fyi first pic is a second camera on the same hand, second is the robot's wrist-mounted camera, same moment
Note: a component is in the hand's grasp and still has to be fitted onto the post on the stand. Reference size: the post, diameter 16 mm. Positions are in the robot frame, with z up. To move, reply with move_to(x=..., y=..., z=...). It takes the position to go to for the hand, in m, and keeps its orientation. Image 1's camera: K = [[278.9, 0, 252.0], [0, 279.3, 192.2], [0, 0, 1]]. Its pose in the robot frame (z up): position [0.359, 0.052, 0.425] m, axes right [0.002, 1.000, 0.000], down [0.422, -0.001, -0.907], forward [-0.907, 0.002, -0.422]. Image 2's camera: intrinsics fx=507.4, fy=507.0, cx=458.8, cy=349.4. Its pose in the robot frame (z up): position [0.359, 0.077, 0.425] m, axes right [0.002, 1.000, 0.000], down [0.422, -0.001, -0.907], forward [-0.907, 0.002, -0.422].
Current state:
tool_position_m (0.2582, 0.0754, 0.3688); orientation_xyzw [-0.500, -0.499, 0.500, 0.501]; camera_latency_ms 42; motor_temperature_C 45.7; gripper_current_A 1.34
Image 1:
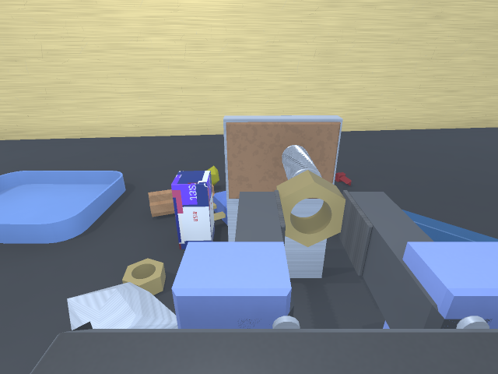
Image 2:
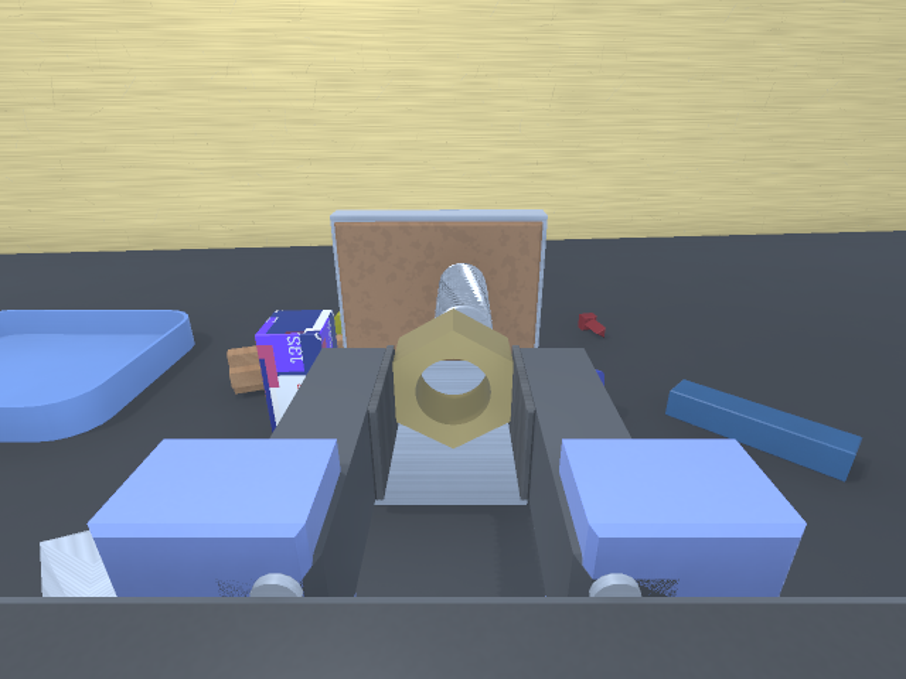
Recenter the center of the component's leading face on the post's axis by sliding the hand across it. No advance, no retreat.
move_to(x=0.2582, y=0.0779, z=0.3722)
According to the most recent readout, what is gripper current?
1.34 A
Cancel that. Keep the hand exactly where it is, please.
move_to(x=0.2582, y=0.0754, z=0.3688)
